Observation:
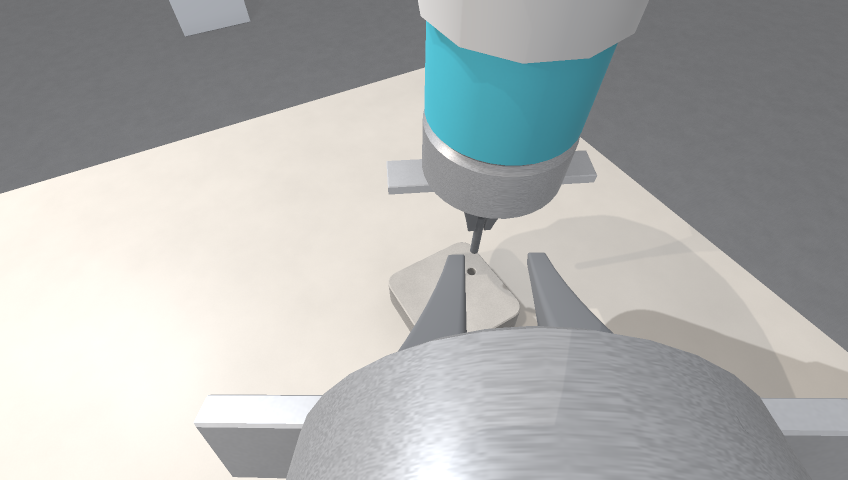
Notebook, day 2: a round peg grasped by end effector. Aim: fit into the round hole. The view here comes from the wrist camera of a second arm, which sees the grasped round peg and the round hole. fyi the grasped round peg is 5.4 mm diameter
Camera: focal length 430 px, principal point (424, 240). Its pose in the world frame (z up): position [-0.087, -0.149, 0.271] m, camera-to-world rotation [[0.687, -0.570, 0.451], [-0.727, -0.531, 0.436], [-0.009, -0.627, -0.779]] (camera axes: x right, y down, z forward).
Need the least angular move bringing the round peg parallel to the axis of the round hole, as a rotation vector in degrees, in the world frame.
[-4, 2, 0]
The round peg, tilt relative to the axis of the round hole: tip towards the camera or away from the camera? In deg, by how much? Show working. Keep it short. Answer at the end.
Tip at (474, 250)
30 mm back along its center line: (479, 222)
If it were straight, that would be at (478, 220)
The difference has a component of 2.2 px towards the camera
At about 1.25 px/mm, that's 2.2 / 1.25 = 1.8 mm
Its top leans asin(1.8 / 30) = 3° that way, so its tip points away from the camera
Final answer: 3 deg away
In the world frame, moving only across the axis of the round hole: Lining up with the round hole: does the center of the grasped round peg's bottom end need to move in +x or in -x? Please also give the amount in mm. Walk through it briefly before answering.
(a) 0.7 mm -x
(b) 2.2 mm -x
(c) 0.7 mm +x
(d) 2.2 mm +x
Move right ≈ 0.2 mm, along [0.55, -0.84, 0.00]
Move away from the camera ≈ 2.5 mm, along [0.84, 0.55, 0.00]
x: 0.2 × 0.55 + 2.5 × 0.84 = 2.2 mm
Final answer: d
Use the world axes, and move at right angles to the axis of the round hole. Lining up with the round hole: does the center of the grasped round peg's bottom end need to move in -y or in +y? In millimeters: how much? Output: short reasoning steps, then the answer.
Move right ≈ 0.2 mm, along [0.55, -0.84, 0.00]
Move away from the camera ≈ 2.5 mm, along [0.84, 0.55, 0.00]
y: 0.2 × -0.84 + 2.5 × 0.55 = 1.2 mm
Final answer: 1.2 mm +y
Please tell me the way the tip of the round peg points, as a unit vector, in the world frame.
[0.03, 0.06, -1.00]
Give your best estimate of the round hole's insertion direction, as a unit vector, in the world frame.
[0.00, 0.00, -1.00]
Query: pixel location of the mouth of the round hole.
(471, 271)
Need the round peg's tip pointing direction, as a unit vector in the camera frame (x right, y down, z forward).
[-0.02, 0.57, 0.82]
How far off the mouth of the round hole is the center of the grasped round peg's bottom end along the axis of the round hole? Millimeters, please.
27.1 mm
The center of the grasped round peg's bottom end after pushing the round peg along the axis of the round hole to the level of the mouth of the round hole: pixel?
(470, 274)
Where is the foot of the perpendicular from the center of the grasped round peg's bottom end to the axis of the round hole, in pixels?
(474, 247)
